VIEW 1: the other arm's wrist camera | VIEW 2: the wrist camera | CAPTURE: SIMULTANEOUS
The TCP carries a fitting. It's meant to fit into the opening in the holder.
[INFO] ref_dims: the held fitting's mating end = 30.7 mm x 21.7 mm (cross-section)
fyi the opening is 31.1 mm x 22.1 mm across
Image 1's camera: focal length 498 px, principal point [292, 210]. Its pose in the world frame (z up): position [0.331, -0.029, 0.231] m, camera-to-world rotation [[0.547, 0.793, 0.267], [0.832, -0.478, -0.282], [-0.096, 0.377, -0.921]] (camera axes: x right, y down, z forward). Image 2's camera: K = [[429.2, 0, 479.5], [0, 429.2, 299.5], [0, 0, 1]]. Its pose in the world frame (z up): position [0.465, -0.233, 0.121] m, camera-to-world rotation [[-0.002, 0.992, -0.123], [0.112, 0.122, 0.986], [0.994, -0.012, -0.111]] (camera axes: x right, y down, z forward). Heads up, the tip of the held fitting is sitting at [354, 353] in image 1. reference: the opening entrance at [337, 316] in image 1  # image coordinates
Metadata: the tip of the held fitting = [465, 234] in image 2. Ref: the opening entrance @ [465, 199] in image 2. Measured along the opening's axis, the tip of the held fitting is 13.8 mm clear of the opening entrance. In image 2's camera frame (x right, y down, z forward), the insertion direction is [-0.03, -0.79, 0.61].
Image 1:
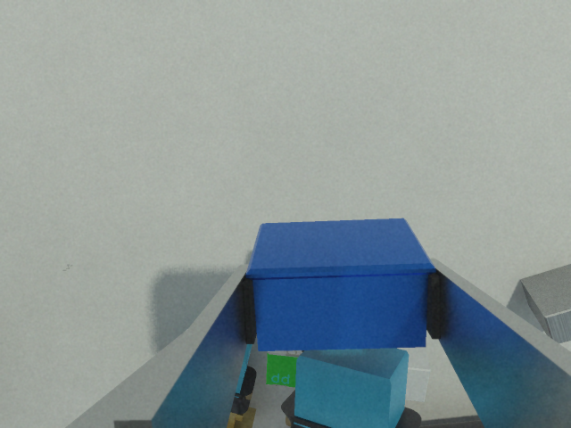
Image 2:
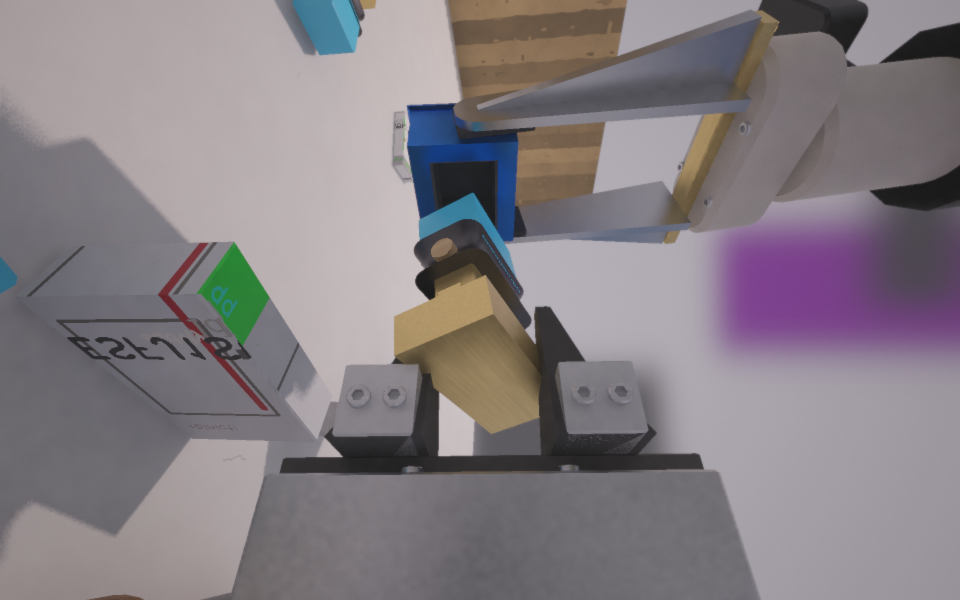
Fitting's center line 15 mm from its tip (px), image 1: [351, 395]
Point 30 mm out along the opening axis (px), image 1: [339, 396]
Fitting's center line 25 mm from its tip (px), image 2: [474, 282]
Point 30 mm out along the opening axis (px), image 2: [466, 257]
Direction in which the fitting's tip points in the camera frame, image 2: [-0.13, -0.73, 0.66]
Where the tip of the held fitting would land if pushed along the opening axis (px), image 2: [465, 209]
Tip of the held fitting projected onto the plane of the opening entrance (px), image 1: [353, 314]
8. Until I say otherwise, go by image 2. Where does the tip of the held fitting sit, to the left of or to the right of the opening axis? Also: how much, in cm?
0.03 cm left
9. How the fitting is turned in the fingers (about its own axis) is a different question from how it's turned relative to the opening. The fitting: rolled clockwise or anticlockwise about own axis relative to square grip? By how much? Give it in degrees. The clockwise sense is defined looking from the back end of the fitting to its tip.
25° anticlockwise
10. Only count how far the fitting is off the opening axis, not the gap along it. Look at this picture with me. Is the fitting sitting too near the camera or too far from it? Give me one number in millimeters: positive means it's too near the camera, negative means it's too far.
-5.1 mm
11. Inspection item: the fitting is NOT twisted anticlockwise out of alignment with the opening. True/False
False
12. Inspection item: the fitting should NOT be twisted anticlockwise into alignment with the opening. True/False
True
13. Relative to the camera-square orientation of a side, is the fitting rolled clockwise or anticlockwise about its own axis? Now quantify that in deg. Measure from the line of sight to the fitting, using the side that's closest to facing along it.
20° anticlockwise
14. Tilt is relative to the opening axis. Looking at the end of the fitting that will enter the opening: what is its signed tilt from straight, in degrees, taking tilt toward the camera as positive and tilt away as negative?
-5°
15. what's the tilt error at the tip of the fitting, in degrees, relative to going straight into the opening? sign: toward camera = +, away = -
-5°
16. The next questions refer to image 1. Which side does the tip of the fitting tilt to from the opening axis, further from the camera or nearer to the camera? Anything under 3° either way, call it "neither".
Further
